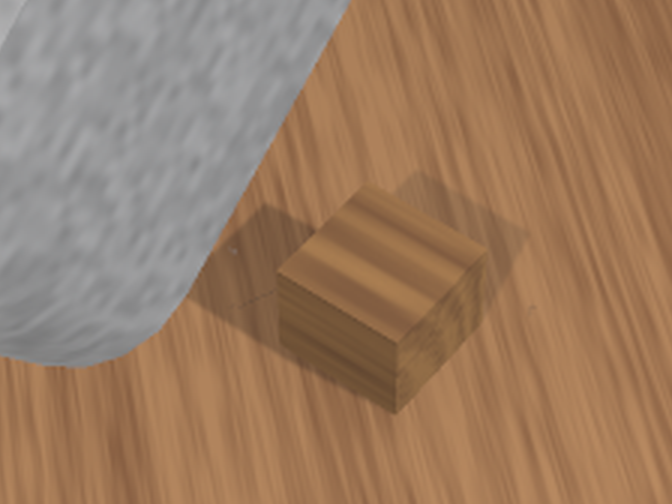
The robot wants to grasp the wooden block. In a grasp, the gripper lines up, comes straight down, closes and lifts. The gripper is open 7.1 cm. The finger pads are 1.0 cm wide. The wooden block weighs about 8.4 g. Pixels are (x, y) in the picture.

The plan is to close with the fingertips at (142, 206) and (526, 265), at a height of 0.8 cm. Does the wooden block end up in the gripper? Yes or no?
No
